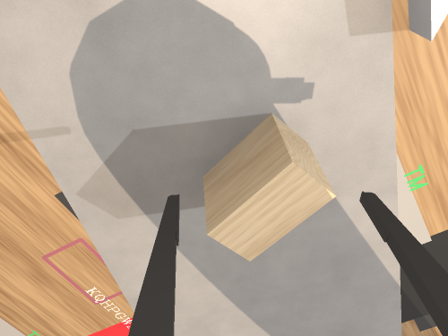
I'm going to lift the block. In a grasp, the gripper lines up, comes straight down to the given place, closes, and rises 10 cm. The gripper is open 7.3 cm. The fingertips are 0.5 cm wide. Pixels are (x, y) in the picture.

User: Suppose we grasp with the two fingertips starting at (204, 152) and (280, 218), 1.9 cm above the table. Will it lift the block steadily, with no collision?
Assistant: Yes
